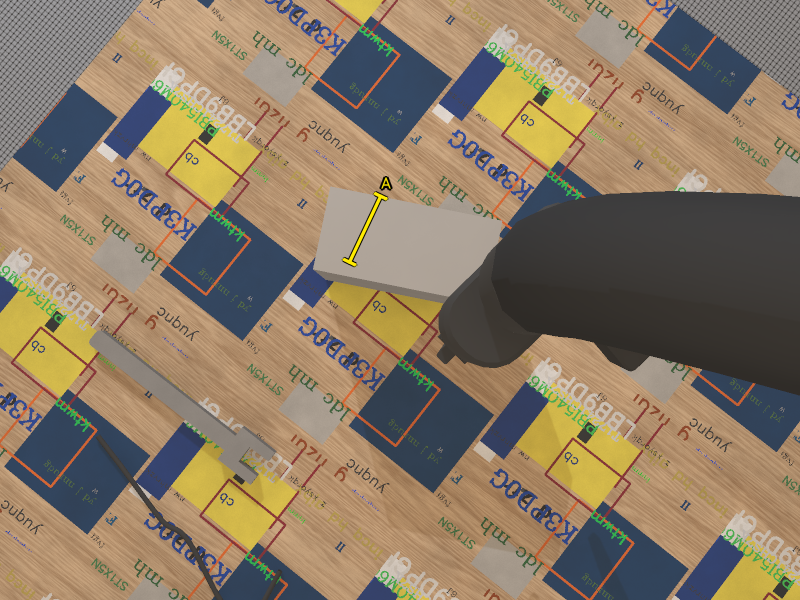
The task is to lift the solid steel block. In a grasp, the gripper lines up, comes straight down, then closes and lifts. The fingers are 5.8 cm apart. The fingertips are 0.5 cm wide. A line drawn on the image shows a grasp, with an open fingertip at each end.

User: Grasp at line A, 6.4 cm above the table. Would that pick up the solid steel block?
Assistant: No
